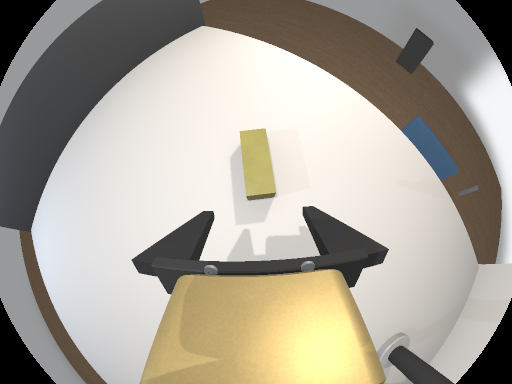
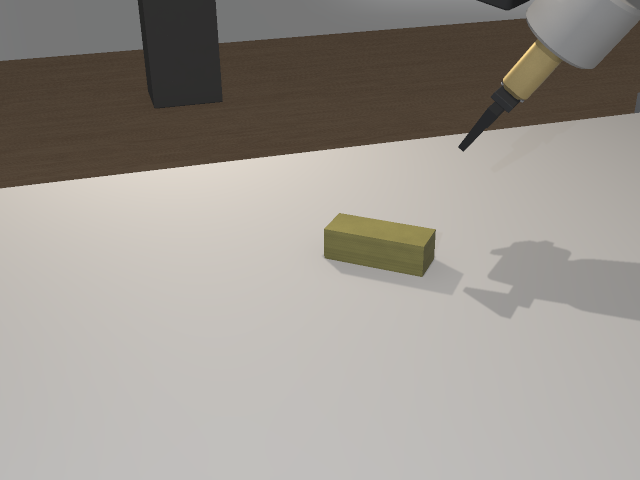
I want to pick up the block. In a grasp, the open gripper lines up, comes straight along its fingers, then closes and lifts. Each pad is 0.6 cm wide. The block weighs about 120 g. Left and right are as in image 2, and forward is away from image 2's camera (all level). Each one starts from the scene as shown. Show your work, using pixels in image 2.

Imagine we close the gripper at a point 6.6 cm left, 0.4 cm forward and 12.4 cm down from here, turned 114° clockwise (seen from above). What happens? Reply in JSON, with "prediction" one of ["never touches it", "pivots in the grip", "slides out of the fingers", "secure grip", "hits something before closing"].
Open fingertips: [372, 249] and [415, 272]
Their height above the table: 1.7 cm
Way in: a finger hits the block at [362, 235].
Answer: {"prediction": "hits something before closing"}

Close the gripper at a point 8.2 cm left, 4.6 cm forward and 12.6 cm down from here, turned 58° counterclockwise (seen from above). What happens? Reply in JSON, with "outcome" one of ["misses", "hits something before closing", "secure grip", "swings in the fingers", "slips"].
Open fingertips: [358, 231] and [391, 255]
Their height above the table: 1.5 cm
Way in: a finger hits the block at [404, 235].
Answer: {"outcome": "hits something before closing"}

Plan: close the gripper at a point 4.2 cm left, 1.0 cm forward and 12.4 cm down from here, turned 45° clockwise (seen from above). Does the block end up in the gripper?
Open fingertips: [388, 261] and [447, 252]
Their height above the table: 1.7 cm
Way in: clear.
The fingers overlap it by 1.7 cm from their tips.
They meet a corner or a slope.
That's too steep for friction to hold.
Answer: No

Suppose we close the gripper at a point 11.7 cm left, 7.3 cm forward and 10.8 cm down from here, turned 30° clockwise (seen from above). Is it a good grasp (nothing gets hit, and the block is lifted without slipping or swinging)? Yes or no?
Open fingertips: [312, 222] and [362, 208]
Their height above the table: 3.3 cm
Way in: clear.
The fingers overlap it by 0.1 cm from their tips.
They meet a corner or a slope.
That's too steep for friction to hold.
Answer: No

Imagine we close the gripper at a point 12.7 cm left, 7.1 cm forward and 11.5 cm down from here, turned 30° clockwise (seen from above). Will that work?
Open fingertips: [302, 229] and [352, 215]
Their height above the table: 2.6 cm
Way in: clear.
The fingers overlap it by 1.0 cm from their tips.
They meet a corner or a slope.
That's too steep for friction to hold.
Answer: No.
